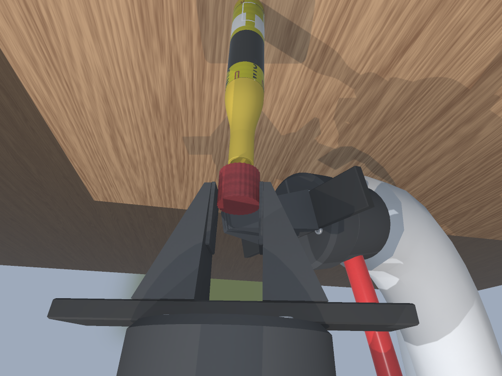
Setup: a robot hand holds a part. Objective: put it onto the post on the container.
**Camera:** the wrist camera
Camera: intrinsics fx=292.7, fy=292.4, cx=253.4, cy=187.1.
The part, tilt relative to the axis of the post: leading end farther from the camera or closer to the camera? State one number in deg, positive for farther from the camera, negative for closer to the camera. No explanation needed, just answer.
0

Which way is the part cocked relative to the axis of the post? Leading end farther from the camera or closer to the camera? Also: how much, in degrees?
0°

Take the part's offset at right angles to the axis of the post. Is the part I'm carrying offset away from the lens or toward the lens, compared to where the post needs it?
It's offset toward the lens.

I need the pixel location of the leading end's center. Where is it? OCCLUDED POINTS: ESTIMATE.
[239, 174]

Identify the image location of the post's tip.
[240, 164]

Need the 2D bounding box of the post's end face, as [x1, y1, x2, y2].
[228, 156, 253, 171]

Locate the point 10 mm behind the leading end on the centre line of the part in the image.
[239, 194]

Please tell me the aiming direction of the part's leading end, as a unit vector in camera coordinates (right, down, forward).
[0.00, -0.86, 0.50]

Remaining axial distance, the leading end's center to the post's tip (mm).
8.1 mm

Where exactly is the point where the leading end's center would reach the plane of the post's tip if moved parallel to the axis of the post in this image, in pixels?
[240, 158]

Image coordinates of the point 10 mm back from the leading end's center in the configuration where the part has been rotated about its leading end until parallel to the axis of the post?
[238, 194]
